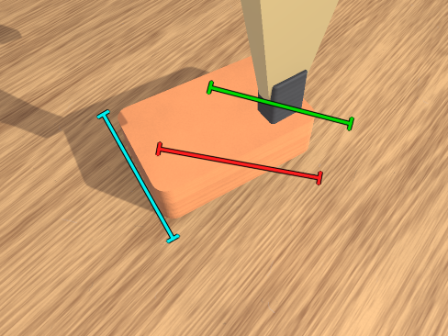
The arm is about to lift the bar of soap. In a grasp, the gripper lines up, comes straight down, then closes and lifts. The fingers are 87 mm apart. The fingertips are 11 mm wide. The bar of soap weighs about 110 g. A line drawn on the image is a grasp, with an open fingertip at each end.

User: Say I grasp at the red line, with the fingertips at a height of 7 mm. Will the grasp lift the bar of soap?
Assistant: No.
